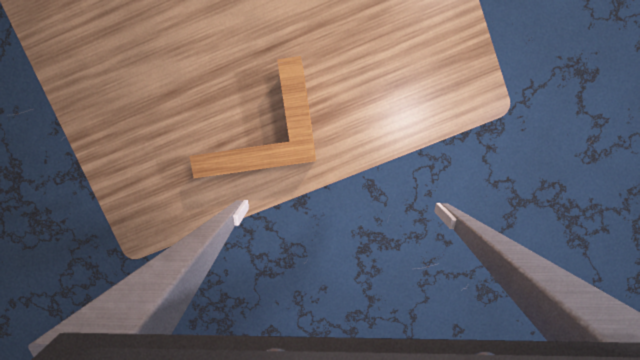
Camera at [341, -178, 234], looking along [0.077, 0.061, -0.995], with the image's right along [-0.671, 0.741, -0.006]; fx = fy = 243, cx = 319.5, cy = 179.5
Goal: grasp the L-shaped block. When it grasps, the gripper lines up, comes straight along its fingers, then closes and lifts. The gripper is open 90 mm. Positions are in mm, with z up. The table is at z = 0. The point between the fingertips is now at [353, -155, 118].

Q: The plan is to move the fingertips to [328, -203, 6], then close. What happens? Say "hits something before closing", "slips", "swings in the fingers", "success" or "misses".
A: success

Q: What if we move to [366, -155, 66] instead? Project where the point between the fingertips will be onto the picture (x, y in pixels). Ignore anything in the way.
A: [322, 204]

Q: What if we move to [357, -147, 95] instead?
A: [343, 211]

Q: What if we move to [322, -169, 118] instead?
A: [363, 139]
